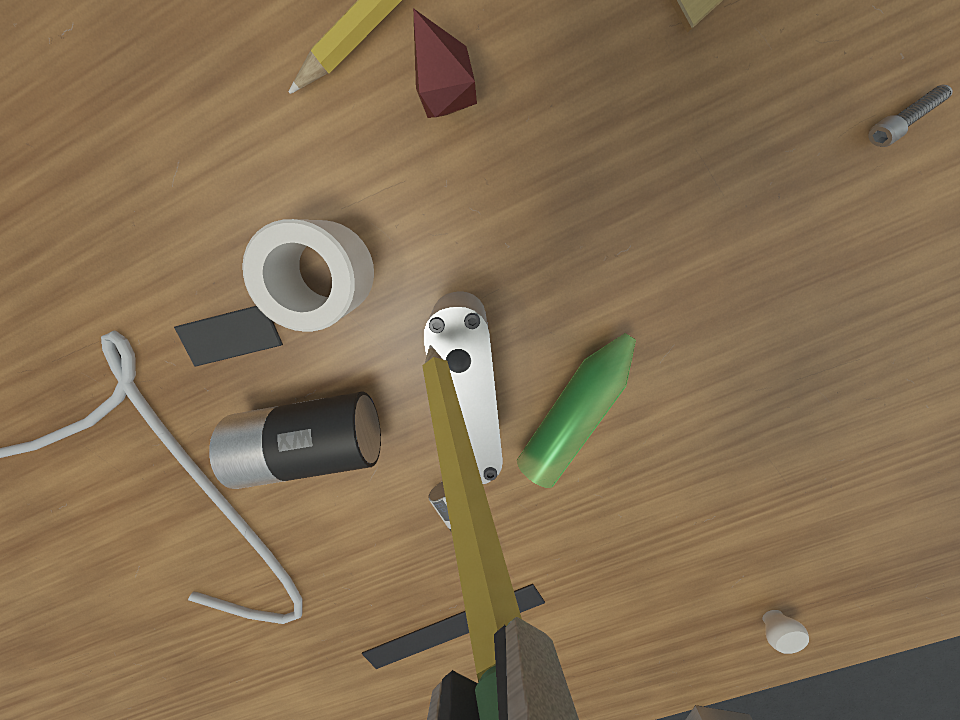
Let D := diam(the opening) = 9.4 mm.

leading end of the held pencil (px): (430, 346)
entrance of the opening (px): (458, 361)
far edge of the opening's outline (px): (456, 372)
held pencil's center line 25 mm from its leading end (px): (439, 387)
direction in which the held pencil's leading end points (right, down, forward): [-0.20, -0.50, 0.84]
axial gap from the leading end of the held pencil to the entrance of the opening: 5.2 mm
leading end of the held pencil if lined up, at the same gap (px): (458, 366)
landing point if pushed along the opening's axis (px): (431, 341)

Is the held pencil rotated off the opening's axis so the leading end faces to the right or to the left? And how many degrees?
left, 13°

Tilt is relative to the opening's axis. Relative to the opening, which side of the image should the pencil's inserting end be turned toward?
Right

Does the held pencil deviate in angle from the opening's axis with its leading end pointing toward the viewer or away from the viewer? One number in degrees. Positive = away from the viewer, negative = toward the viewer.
-9

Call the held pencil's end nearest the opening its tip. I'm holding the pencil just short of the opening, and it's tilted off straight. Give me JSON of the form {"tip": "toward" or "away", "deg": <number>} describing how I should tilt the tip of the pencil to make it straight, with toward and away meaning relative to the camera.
{"tip": "away", "deg": 9}

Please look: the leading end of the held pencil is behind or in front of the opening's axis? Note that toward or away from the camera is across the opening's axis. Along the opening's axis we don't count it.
in front

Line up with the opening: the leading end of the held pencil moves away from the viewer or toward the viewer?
away
